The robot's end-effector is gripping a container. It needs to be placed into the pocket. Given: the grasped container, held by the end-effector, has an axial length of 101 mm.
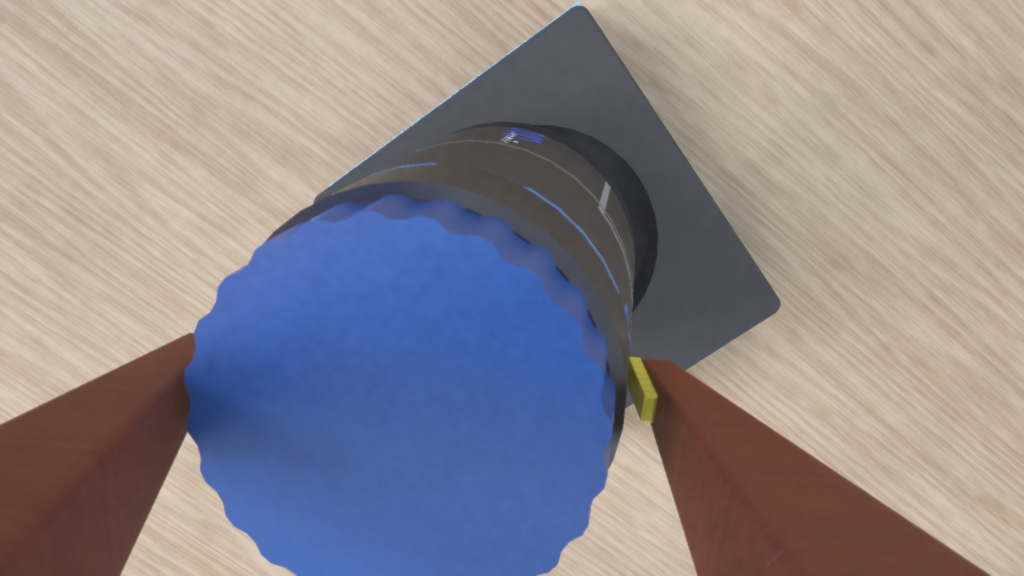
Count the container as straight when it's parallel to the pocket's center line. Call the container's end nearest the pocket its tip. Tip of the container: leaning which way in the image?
Right
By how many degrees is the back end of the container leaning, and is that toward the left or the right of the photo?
7°, toward the left.
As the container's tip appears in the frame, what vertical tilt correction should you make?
Tip tilted down
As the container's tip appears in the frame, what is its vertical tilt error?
Tip tilted up
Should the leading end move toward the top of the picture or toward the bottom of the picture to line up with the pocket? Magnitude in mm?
3.1 mm down
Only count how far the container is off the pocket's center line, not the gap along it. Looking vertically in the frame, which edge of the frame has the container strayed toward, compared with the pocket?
The top edge
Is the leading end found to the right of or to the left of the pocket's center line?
left
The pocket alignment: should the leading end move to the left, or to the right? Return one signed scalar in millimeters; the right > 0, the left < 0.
7.7
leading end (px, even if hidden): (507,249)
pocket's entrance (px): (539,244)
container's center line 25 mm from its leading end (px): (489,276)
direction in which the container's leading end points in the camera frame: [0.15, -0.28, 0.95]
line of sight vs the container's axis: 16 deg
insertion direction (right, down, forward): [0.04, -0.25, 0.97]
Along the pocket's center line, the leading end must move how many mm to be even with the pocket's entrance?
Can't tell exactly when looking along the axis: about 3 to 27 mm. A side view would settle it.
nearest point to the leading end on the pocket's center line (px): (538,262)
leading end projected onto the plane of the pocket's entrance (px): (510,233)
